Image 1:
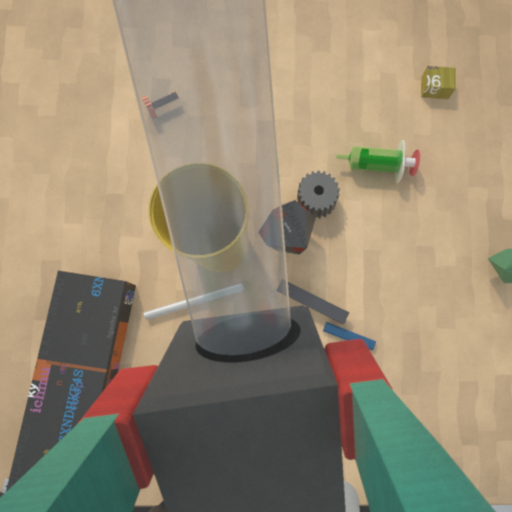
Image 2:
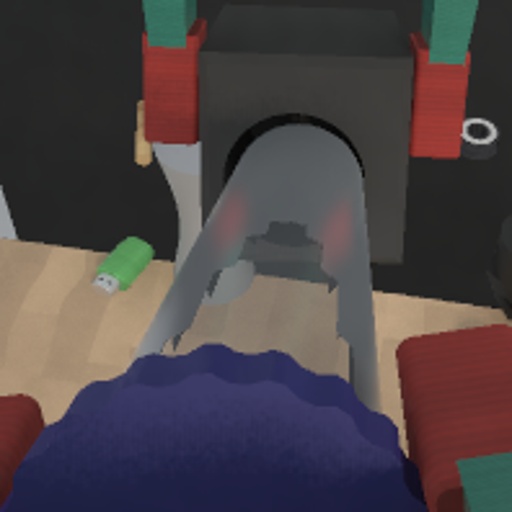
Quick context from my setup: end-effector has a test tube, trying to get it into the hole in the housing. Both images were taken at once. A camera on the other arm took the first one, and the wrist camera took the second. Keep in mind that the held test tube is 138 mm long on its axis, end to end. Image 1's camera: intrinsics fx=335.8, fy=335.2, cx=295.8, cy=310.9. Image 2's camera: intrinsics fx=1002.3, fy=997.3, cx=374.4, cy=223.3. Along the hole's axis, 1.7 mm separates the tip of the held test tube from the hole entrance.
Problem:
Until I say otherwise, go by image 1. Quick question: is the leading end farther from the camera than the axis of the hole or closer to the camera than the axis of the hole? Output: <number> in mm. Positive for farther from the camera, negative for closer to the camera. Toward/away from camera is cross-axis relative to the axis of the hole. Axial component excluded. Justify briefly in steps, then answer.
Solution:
Image 1: leading end at (244,329), hole at (248,334)
Image 2: leading end at (299,186), hole at (294,181)
Let g be the gap along the axis, d the offset away from image 1's camera, and s the offset to the right in image 1
s ≈ -1.0 mm
In image 1 it looks 1.8 mm out along the axis: 0.9 g + 0.43 d = 1.8
In image 2 it looks 1.0 mm out along the axis: 0.32 g + 0.94 d + 0.15 s = 1.0
Solving: g = 1.7 mm, d = 0.6 mm
So: 0.6
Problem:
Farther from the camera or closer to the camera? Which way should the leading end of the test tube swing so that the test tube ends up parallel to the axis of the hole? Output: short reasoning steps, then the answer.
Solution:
Leading end at (244,329)
50 mm back along its center line: (211,126)
If it were straight, that would be at (208,129)
The difference has a component of 3.9 px closer to the camera
At about 0.65 px/mm, that's 3.9 / 0.65 = 6.0 mm
Its back end leans asin(6.0 / 50) = 7° that way, so its leading end points farther from the camera
So: Closer
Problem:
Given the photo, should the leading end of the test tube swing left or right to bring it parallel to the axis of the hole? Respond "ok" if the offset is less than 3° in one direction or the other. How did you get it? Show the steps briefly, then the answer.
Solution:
Leading end at (244,329)
50 mm back along its center line: (211,126)
If it were straight, that would be at (208,129)
The difference has a component of 3.6 px right
At about 4.71 px/mm, that's 3.6 / 4.71 = 0.8 mm
Its back end leans asin(0.8 / 50) = 1° that way, so its leading end points left
So: ok
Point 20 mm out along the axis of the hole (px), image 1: (236,266)
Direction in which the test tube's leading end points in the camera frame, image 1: [0.06, 0.87, 0.49]
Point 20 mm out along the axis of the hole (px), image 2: (291,215)
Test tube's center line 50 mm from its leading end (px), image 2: (285,252)
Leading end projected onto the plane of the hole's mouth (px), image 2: (299,184)
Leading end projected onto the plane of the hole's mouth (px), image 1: (244,334)
